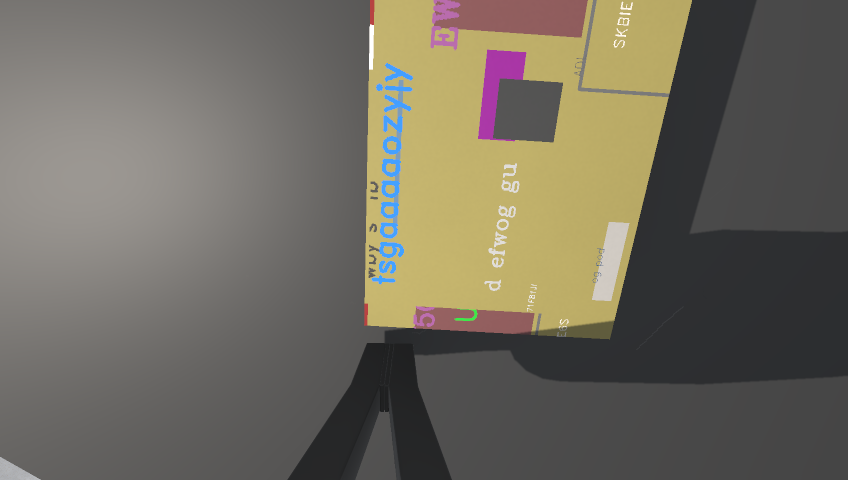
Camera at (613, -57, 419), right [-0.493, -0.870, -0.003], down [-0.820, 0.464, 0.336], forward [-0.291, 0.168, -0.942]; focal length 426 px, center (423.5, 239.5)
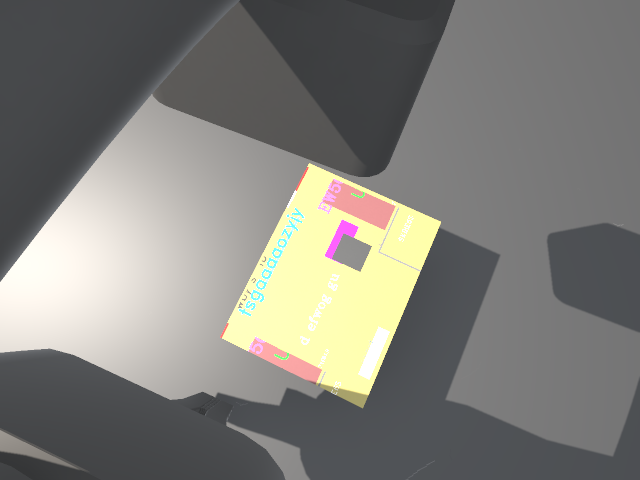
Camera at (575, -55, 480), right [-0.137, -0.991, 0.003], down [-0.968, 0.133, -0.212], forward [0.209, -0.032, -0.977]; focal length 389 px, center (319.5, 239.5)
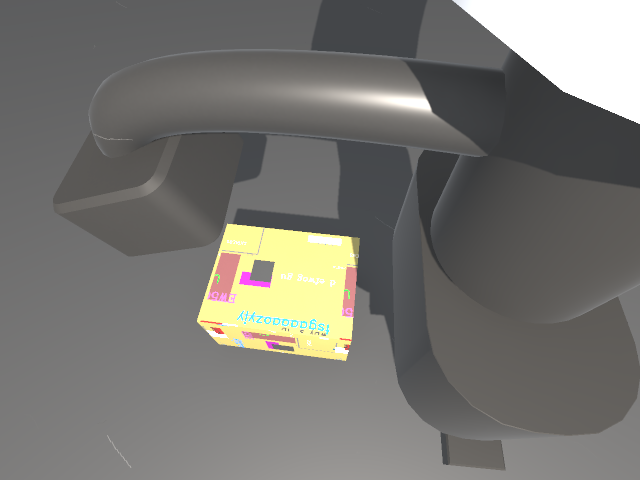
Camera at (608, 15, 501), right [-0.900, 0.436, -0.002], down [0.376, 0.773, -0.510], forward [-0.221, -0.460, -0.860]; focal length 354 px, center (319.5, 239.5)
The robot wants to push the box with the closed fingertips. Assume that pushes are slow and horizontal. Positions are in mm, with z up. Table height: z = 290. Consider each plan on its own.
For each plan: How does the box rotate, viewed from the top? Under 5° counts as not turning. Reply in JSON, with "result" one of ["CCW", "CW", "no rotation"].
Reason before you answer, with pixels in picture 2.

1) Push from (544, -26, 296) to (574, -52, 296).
Center of mass: (332, 283)
Path: (262, 403) to (312, 327)
Looking along the push, its line passes 3 mm right of the center of mass.
That leaves almost no lever to turn it.
Answer: {"result": "no rotation"}

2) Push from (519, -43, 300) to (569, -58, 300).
Center of mass: (332, 283)
Path: (307, 462) to (325, 337)
Looking along the push, its line passes 1 mm right of the center of mass.
That leaves almost no lever to turn it.
Answer: {"result": "no rotation"}

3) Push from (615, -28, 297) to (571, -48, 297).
Center of mass: (332, 283)
Path: (250, 247) to (303, 335)
Looking along the push, its line passes 23 mm right of the center of mass.
Pushing on the right turns it counterclockwise.
Answer: {"result": "CCW"}

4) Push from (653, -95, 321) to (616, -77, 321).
Center of mass: (332, 283)
Path: (383, 135) to (355, 219)
Looking along the push, its line passes 1 mm left of the center of mass.
That leaves almost no lever to turn it.
Answer: {"result": "no rotation"}

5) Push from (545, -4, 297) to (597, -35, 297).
Center of mass: (332, 283)
Path: (213, 409) to (269, 282)
Looking along the push, its line passes 27 mm left of the center of mass.
Pushing on the left turns it clockwise.
Answer: {"result": "CW"}
